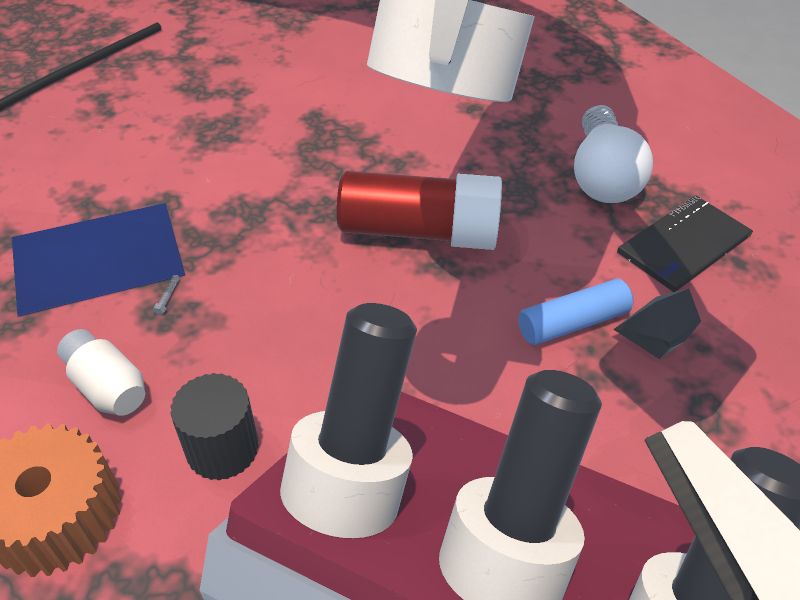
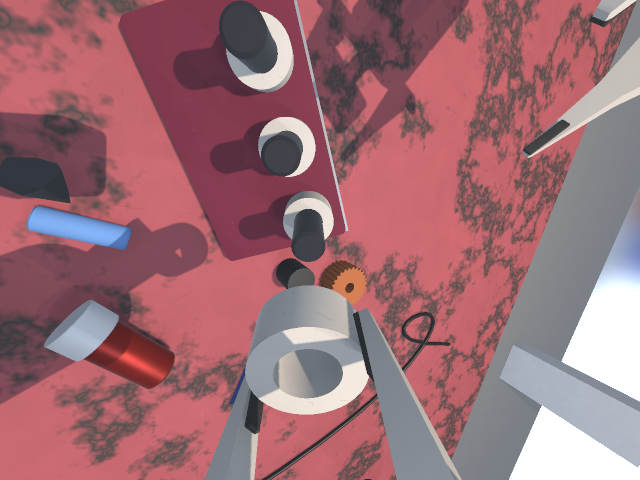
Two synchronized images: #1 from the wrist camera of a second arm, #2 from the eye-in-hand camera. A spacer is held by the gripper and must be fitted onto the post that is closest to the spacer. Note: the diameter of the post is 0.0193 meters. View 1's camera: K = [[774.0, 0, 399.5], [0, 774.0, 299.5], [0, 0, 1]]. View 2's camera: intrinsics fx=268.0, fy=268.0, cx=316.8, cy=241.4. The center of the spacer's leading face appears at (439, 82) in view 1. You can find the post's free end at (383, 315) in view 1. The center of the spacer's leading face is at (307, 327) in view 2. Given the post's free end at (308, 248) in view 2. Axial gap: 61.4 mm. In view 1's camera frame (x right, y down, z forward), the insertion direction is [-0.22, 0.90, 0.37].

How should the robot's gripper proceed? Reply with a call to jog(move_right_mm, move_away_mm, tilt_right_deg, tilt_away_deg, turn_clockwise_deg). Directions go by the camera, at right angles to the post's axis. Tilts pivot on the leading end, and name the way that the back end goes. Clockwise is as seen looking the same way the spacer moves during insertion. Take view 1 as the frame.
jog(0.0, 0.0, 0, 0, 0)
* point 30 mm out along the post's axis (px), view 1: (409, 208)
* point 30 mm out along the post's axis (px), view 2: (308, 278)
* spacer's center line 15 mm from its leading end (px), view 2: (307, 363)
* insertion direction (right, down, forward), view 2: [-0.03, -0.42, 0.91]
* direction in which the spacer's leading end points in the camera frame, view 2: [-0.03, -0.42, 0.91]
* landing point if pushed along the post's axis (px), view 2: (308, 248)
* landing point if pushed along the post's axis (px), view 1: (383, 315)
